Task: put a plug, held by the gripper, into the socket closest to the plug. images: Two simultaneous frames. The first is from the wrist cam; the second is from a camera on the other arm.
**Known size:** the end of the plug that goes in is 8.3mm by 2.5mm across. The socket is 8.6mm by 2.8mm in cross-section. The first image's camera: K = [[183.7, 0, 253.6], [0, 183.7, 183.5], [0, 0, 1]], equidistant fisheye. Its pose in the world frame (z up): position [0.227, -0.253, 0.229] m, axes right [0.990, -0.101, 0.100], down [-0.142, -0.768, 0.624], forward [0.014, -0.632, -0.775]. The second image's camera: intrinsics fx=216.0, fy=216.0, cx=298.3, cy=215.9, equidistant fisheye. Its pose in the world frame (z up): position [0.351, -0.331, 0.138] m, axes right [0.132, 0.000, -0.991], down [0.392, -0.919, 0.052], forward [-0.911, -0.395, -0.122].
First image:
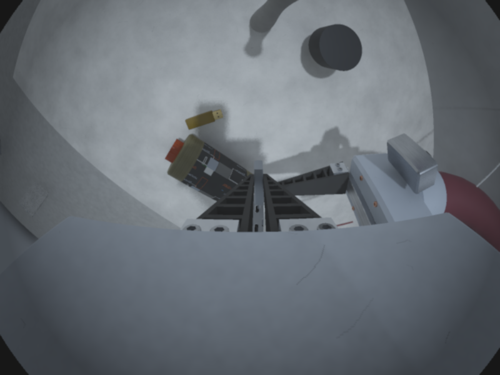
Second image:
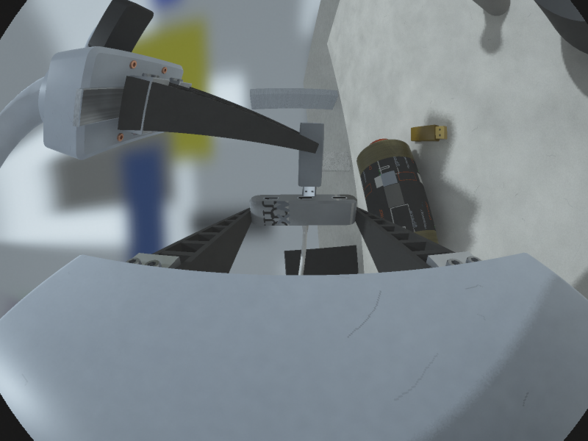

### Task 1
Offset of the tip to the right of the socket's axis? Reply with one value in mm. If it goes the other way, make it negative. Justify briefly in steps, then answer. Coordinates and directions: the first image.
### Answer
Tip at [258, 205], socket at [257, 209]
Gap along the axis ≈ 1.9 mm
Pushed straight in, it lands at [258, 207]
Its miss has a component of 1.9 px right
Scale that way ≈ 1.12 px/mm
Offset = 1.9 / 1.12 = 1.7 mm
Answer: 1.7
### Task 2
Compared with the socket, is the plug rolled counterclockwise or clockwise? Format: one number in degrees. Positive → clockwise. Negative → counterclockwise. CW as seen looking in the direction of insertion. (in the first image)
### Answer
-2
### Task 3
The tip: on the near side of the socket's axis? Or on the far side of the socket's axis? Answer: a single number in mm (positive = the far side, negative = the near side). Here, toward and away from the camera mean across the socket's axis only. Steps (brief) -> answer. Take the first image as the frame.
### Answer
The first image: tip at [258, 205], socket at [257, 209]
The second image: tip at [308, 195], socket at [305, 197]
Let g be the gap along the axis, d the offset away from the first image's camera, and s the offset to the right in the first image
s ≈ 1.7 mm
In the first image it looks 2.8 mm out along the axis: 0.67 g + 0.75 d - 0.01 s = 2.8
In the second image it looks 1.1 mm out along the axis: 0.93 g + 0.03 d - 0.37 s = 1.1
Solving: g = 1.8 mm, d = 2.2 mm
Answer: 2.2
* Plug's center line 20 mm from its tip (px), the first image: [258, 188]
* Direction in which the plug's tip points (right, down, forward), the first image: [0.02, 0.78, 0.62]
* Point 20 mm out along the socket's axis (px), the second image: [305, 165]
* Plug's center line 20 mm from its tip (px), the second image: [310, 163]
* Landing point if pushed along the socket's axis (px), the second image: [308, 198]
